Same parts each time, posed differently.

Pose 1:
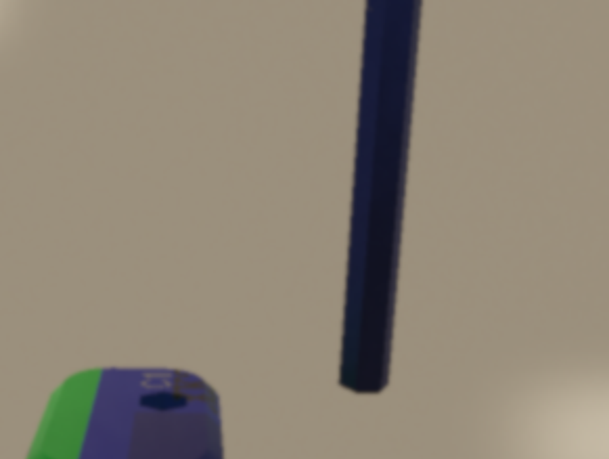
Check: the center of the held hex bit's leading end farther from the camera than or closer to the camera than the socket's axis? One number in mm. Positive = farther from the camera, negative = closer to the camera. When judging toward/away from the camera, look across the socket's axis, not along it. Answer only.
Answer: +7.4
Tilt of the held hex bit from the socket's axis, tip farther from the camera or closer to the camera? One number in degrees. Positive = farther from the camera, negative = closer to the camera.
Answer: 0
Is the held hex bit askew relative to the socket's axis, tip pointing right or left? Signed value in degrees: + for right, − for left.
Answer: 0

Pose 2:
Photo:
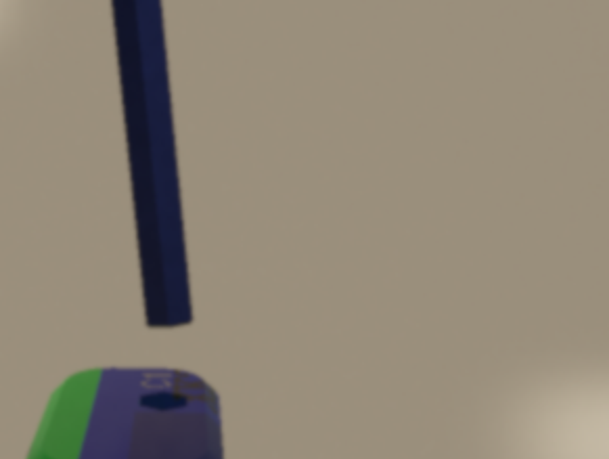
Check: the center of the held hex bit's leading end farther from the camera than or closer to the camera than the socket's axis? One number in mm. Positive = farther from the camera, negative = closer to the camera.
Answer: -1.3
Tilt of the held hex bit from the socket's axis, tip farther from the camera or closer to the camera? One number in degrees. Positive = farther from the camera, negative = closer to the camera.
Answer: -6
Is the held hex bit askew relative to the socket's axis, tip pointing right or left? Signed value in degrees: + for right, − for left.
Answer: +6
